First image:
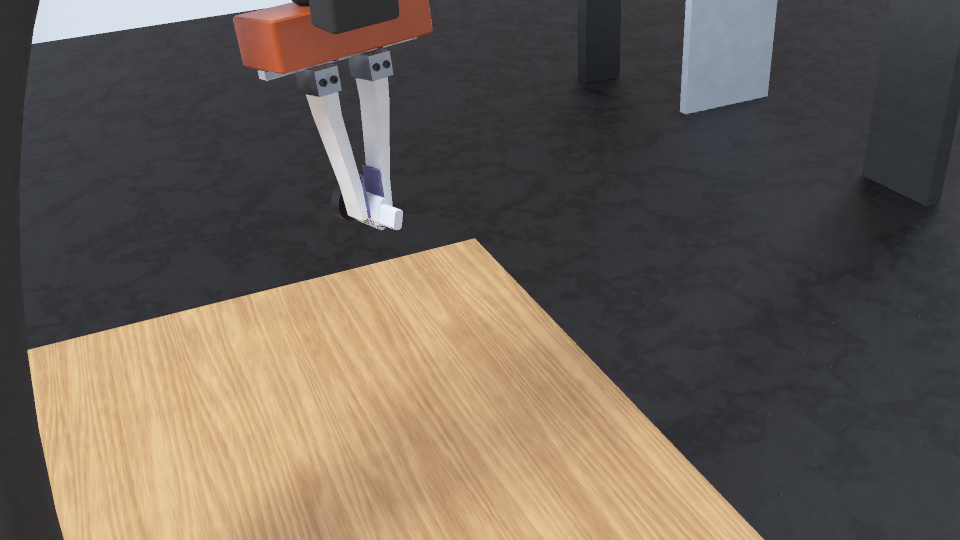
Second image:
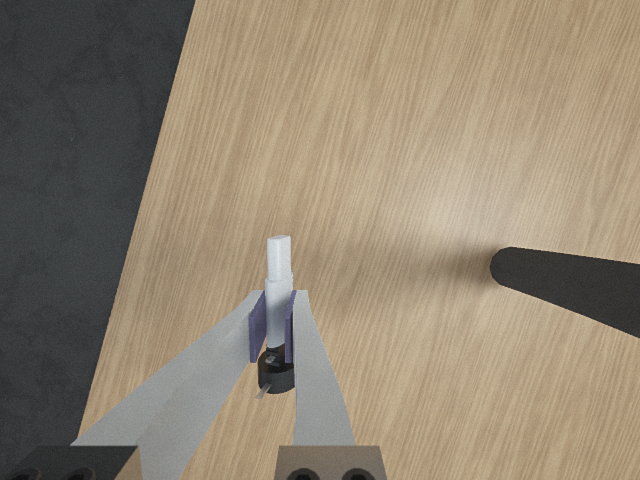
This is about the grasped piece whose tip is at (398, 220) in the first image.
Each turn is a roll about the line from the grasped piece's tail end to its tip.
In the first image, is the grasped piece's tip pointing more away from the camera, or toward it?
Toward

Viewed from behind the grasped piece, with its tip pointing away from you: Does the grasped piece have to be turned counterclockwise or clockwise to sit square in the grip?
Clockwise

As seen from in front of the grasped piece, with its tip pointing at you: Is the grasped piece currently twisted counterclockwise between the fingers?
No

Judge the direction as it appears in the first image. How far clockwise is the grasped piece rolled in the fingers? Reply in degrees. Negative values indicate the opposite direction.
17
